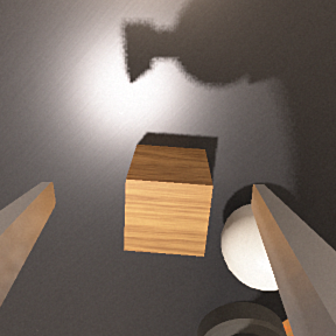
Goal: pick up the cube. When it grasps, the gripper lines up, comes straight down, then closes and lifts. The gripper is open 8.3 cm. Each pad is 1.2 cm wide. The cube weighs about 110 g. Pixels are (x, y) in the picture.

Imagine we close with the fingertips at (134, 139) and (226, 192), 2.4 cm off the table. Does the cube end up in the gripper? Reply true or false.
false
